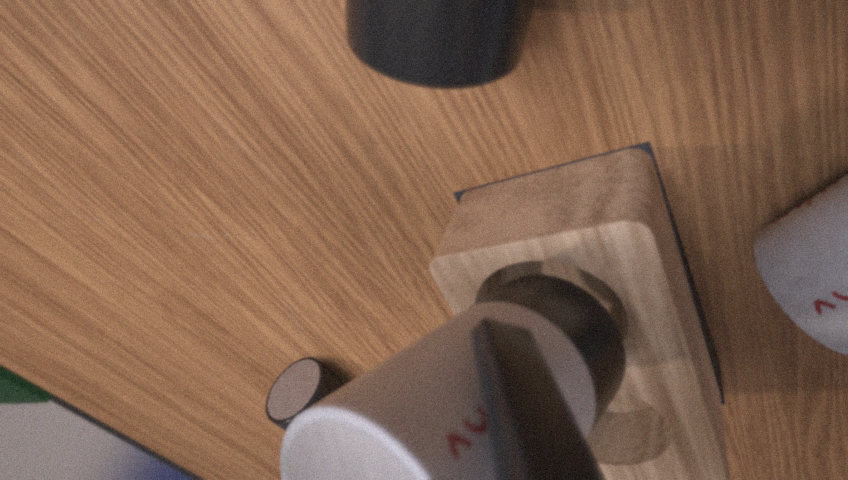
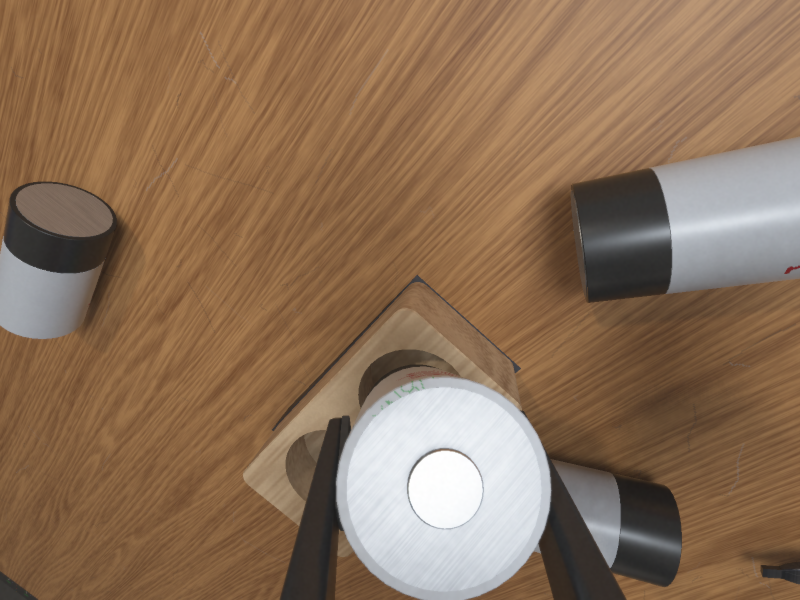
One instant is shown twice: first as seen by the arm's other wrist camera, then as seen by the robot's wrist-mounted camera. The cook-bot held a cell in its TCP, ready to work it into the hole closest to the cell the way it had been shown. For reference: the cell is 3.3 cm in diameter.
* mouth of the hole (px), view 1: [548, 318]
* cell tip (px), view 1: [549, 345]
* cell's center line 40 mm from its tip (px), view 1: [449, 441]
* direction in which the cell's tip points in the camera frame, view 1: [0.59, -0.24, 0.77]
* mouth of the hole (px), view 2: [412, 400]
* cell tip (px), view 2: [417, 420]
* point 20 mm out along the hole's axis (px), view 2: [402, 438]
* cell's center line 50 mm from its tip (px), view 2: [436, 467]
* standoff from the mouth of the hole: 10.4 mm
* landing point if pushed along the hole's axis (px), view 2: [421, 402]
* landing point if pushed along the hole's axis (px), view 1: [555, 312]
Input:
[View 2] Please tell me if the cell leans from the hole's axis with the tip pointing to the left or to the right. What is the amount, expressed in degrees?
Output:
left, 5°
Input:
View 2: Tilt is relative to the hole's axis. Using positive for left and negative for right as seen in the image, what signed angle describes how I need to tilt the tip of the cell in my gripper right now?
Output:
-5°
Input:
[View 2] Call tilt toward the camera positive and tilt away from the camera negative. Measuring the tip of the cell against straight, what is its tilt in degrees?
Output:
-26°
